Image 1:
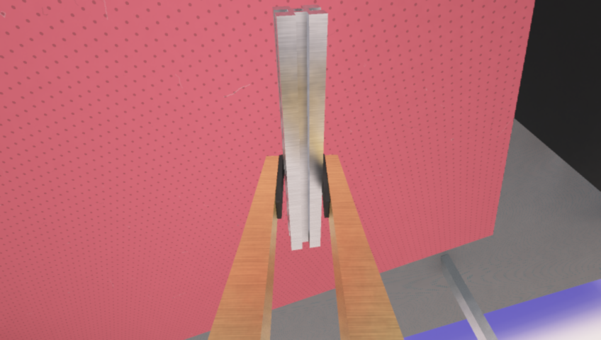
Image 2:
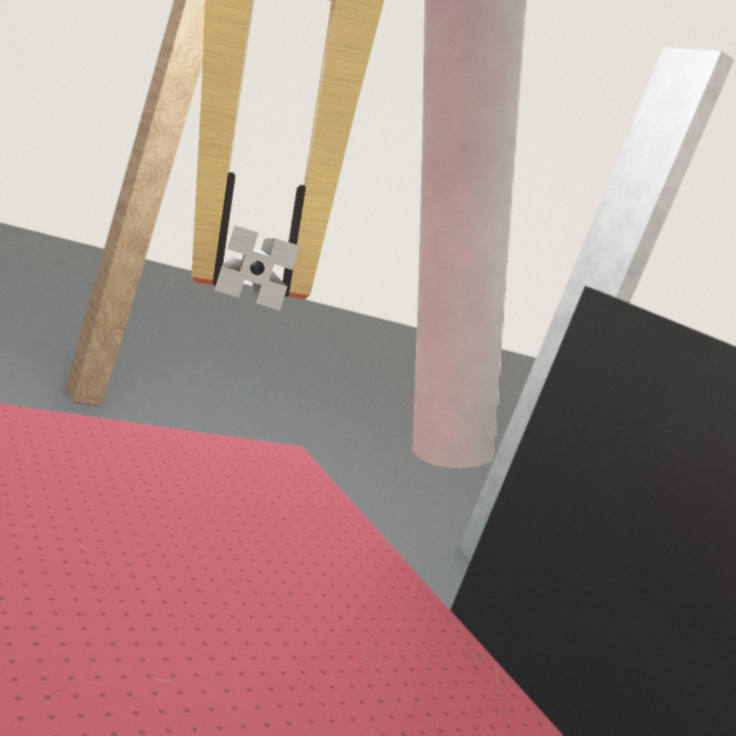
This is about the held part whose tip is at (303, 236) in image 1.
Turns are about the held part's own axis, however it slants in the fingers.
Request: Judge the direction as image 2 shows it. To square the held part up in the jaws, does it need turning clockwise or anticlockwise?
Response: anticlockwise
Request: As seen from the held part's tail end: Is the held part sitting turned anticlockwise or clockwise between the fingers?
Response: anticlockwise
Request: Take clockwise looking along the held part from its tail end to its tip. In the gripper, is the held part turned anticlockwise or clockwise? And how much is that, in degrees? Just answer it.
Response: anticlockwise, 9°
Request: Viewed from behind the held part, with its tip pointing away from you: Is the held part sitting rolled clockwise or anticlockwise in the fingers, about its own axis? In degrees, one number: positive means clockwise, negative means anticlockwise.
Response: -9
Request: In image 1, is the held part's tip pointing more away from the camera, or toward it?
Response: away
